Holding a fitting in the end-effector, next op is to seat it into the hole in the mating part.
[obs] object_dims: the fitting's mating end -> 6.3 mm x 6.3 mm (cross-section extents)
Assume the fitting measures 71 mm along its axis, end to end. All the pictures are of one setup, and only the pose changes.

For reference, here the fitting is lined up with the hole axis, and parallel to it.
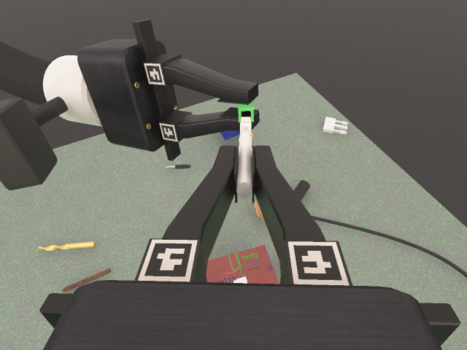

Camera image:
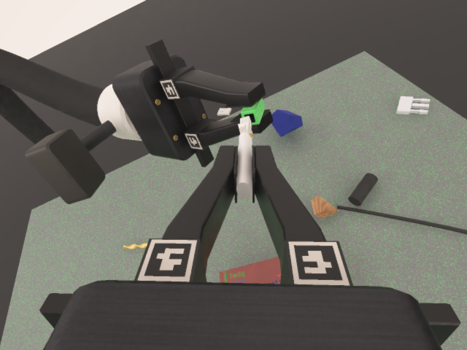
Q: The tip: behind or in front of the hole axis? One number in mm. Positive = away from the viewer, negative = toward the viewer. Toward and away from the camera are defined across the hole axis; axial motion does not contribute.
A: +1.5
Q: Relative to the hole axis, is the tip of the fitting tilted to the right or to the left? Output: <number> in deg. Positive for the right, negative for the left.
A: -10
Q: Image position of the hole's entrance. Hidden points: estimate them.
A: [249, 118]
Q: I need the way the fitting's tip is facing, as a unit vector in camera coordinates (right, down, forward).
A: [0.05, -0.60, 0.80]

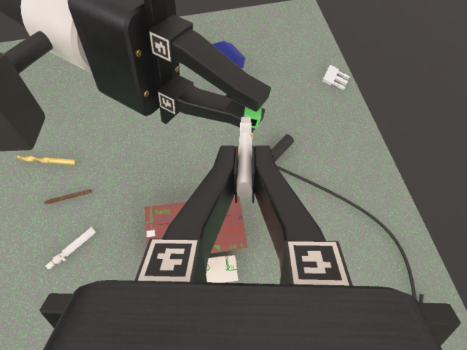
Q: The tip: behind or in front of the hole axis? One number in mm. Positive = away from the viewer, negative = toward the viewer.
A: -1.9
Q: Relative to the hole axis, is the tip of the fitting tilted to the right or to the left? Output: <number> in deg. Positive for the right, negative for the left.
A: -3
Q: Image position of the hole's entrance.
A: [251, 122]
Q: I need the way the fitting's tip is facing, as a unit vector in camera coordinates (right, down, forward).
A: [0.05, -0.60, 0.80]

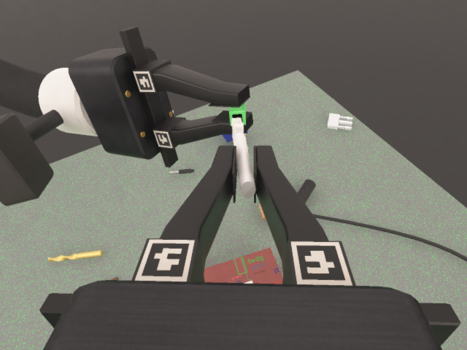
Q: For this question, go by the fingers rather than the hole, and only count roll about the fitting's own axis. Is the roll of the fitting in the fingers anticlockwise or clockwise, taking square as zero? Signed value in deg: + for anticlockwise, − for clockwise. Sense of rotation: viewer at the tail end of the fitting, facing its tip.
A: 0
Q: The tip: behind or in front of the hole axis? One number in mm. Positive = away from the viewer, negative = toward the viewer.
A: +1.1
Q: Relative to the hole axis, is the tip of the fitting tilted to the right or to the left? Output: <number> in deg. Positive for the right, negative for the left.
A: -6
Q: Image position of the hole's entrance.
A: [237, 118]
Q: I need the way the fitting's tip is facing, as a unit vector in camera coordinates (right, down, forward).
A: [-0.06, -0.58, 0.81]

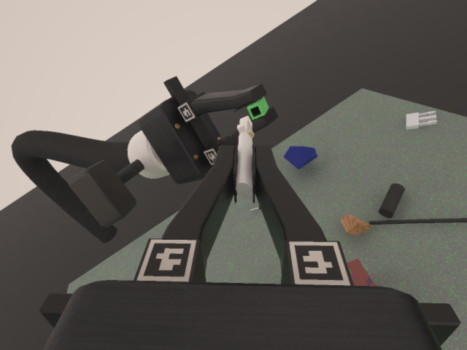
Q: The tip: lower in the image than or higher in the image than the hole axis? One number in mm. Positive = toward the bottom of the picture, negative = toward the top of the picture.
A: -1.4
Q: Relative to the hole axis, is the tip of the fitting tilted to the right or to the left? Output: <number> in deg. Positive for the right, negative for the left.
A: -11
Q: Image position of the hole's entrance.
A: [255, 111]
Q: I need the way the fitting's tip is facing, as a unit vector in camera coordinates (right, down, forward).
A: [0.05, -0.60, 0.80]

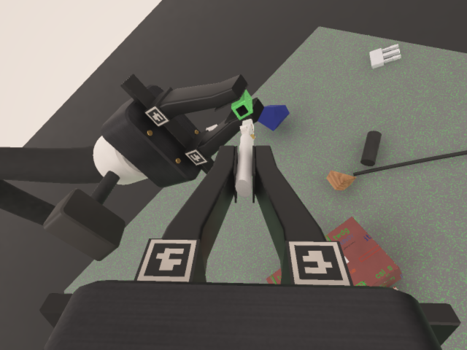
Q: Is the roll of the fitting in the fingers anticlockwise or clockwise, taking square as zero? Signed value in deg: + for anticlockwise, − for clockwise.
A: +17
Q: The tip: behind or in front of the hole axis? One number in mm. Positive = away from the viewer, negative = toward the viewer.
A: +6.8
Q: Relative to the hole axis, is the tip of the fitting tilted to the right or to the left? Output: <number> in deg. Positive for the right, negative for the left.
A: +3
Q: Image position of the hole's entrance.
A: [242, 110]
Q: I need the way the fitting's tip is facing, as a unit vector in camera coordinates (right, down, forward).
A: [0.08, -0.56, 0.83]

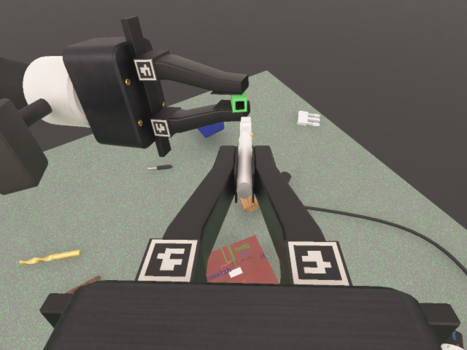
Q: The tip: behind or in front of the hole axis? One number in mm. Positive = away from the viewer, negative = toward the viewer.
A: +2.3
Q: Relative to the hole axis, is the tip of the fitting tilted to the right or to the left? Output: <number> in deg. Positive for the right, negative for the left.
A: +7
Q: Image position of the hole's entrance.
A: [239, 105]
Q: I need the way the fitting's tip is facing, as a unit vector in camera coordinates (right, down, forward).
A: [0.05, -0.60, 0.80]

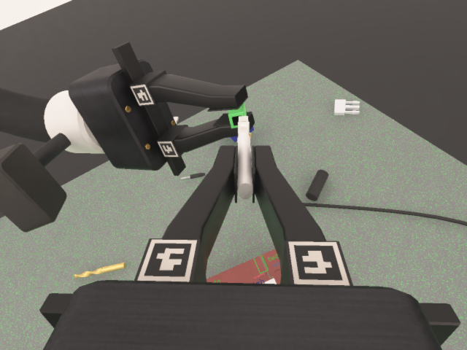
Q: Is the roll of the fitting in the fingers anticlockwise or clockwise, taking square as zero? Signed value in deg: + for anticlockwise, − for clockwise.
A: 0
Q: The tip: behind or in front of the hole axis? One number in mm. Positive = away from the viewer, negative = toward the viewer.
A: -0.6
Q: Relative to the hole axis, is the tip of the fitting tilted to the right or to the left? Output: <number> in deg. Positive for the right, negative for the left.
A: 0
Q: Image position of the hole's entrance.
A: [237, 120]
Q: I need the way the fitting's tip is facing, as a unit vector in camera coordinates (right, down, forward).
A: [0.02, -0.61, 0.79]
